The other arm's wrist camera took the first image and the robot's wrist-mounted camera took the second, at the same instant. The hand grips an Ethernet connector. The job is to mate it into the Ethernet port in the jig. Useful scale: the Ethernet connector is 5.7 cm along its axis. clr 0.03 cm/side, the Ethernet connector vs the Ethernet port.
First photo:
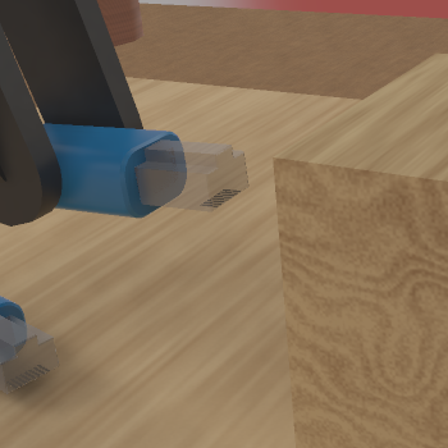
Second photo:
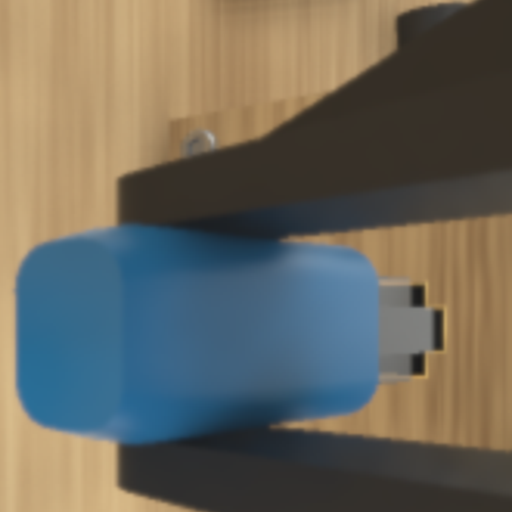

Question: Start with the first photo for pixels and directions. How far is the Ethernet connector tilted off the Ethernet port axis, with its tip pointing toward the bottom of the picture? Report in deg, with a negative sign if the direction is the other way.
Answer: -3

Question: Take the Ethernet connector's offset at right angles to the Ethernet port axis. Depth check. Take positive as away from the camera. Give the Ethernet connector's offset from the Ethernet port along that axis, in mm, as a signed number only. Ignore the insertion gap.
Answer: -2.9

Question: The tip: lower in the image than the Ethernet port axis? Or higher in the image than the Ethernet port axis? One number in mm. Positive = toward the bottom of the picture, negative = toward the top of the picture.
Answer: -5.7

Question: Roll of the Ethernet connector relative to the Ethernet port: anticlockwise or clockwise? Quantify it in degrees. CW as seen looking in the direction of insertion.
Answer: 0°
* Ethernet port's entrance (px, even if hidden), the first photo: [355, 237]
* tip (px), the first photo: [229, 180]
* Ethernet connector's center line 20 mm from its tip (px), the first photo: [134, 172]
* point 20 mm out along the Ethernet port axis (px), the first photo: [249, 218]
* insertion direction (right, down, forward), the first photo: [0.88, 0.17, -0.44]
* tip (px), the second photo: [381, 329]
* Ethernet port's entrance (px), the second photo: [395, 329]
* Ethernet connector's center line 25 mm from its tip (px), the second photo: [271, 331]
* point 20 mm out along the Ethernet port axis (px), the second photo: [335, 329]
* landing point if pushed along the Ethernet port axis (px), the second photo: [448, 330]
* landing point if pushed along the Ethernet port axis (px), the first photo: [354, 200]
